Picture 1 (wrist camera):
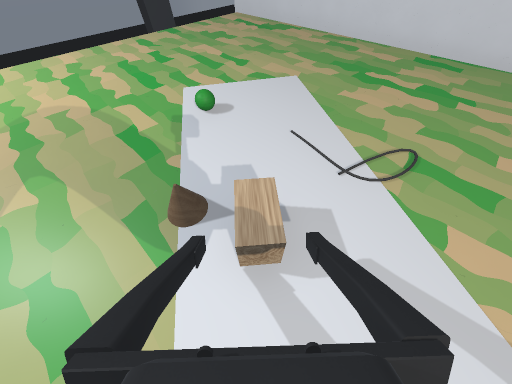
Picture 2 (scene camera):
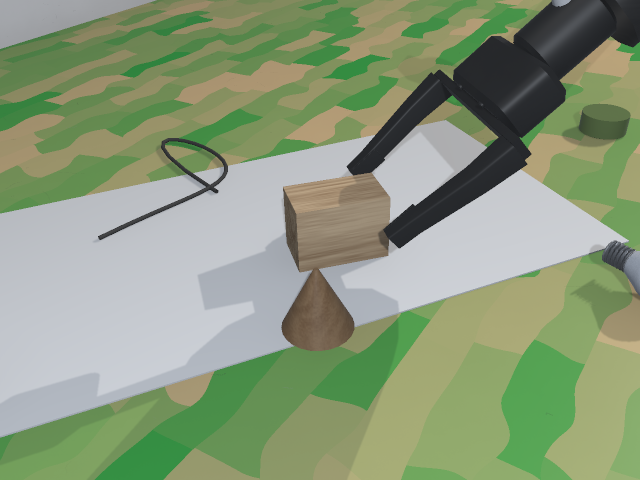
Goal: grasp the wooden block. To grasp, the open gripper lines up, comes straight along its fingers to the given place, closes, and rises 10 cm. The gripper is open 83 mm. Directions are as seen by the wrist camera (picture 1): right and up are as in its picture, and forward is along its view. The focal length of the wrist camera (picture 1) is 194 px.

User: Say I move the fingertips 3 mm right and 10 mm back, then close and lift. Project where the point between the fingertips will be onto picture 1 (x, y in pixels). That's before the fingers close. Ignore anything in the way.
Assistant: (259, 244)

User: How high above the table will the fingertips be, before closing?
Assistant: 43 mm

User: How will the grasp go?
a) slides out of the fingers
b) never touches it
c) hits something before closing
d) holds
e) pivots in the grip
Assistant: d

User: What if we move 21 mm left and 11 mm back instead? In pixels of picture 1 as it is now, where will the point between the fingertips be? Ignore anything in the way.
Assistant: (228, 244)

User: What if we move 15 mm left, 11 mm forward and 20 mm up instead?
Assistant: (239, 216)
